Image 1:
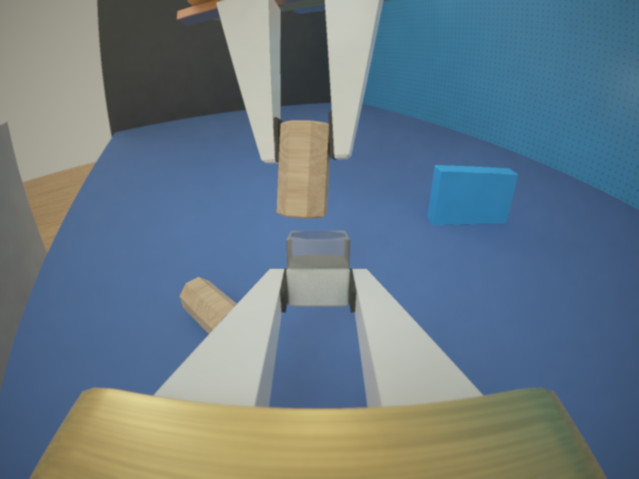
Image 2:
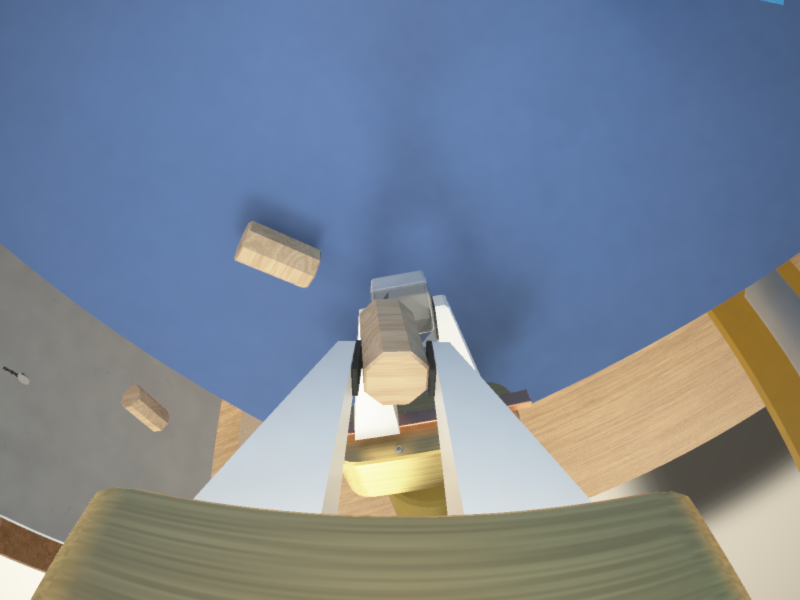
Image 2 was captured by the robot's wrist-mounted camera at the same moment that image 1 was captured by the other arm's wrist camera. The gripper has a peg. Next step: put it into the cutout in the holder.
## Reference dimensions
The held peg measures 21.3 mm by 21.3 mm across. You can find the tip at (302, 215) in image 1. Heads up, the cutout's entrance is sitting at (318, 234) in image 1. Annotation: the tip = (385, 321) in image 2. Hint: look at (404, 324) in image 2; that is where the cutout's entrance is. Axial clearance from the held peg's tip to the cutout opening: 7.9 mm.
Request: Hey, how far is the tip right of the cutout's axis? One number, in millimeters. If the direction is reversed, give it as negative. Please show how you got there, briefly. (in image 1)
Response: Tip at (302, 215), cutout at (318, 234)
Gap along the axis ≈ 7.9 mm
Pushed straight in, it lands at (302, 232)
Its miss has a component of 16.0 px left
Scale that way ≈ 2.24 px/mm
Offset = 16.0 / 2.24 = 7.1 mm
So: -7.1
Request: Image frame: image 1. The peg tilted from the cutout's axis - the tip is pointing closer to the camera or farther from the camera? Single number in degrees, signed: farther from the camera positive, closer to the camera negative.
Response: 2
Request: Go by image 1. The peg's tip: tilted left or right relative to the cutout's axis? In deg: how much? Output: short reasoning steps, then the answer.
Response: Tip at (302, 215)
30 mm back along its center line: (305, 148)
If it were straight, that would be at (301, 148)
The difference has a component of 3.5 px right
At about 2.24 px/mm, that's 3.5 / 2.24 = 1.6 mm
Its rear end leans asin(1.6 / 30) = 3° that way, so its tip points left
So: Left, 3 deg
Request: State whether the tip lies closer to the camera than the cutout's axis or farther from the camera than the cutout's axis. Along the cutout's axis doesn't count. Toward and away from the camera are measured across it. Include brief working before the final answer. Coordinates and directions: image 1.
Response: Image 1: tip at (302, 215), cutout at (318, 234)
Image 2: tip at (385, 321), cutout at (404, 324)
Let g be the gap along the axis, d the offset away from image 1's camera, and s the offset to the right in image 1
s ≈ -7.1 mm
In image 1 it looks 8.9 mm out along the axis: 0.99 g + 0.15 d = 8.9
In image 2 it looks -2.3 mm out along the axis: 0.45 g - 0.89 d - 0.05 s = -2.3
Solving: g = 7.9 mm, d = 7.0 mm
So: Farther
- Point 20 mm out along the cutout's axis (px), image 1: (318, 188)
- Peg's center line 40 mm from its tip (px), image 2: (396, 378)
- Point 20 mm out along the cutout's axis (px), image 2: (408, 347)
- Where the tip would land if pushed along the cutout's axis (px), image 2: (385, 313)
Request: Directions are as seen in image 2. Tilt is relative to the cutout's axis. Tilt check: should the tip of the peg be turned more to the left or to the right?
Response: right
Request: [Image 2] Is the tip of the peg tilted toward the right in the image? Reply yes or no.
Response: no
